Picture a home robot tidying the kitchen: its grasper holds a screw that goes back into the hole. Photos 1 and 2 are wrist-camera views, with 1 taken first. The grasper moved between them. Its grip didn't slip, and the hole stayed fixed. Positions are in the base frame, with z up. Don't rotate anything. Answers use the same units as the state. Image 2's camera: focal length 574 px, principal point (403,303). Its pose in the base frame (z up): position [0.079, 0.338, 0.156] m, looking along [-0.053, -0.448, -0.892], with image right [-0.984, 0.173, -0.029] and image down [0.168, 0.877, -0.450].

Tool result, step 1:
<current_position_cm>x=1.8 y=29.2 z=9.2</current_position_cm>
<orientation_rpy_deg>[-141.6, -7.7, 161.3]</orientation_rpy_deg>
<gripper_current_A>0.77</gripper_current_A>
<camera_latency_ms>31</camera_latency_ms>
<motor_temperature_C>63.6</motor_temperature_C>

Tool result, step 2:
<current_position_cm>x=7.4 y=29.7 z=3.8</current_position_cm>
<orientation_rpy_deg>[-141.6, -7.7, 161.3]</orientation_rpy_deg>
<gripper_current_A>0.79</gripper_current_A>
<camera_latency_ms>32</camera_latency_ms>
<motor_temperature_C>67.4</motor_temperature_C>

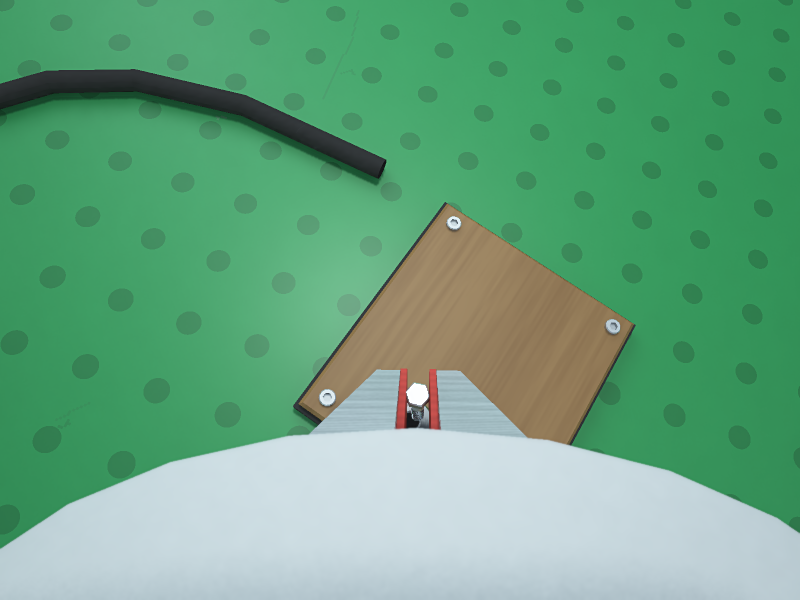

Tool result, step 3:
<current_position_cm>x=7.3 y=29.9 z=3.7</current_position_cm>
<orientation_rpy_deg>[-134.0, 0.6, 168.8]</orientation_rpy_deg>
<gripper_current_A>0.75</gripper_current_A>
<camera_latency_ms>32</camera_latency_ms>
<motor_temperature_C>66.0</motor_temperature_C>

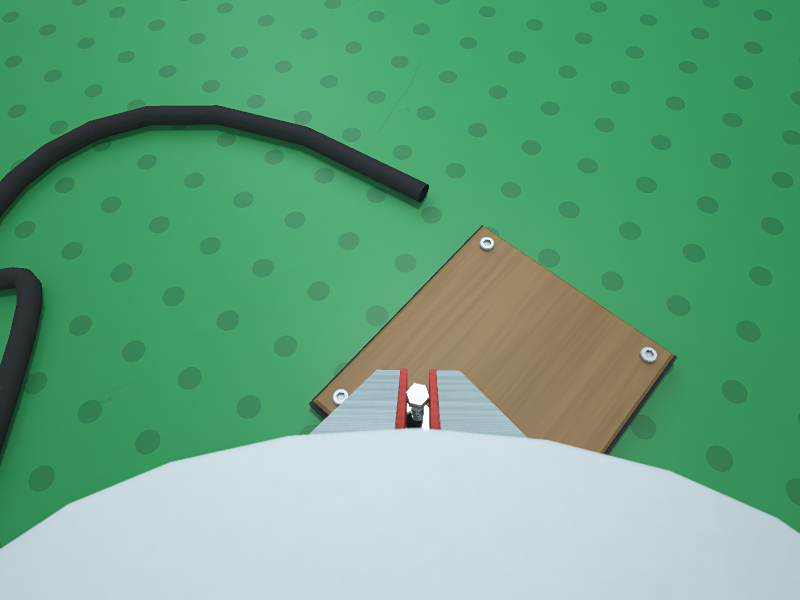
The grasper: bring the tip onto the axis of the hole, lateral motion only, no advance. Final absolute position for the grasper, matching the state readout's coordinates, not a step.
x=7.4 y=29.9 z=3.7
